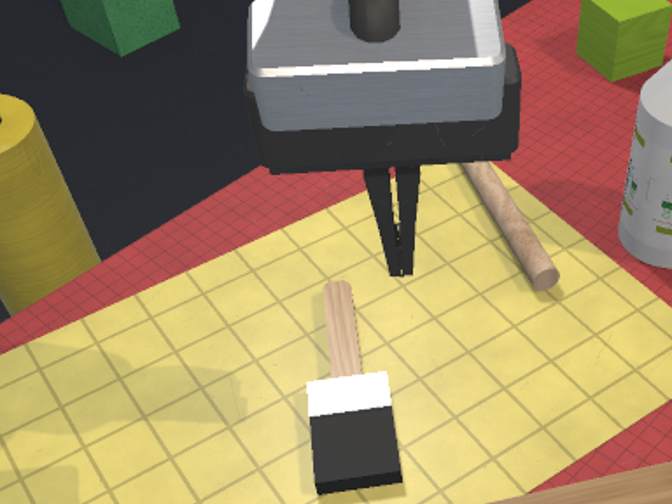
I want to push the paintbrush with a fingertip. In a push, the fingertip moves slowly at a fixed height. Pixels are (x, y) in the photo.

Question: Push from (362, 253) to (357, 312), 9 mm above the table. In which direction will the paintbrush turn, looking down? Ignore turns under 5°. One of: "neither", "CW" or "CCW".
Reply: neither
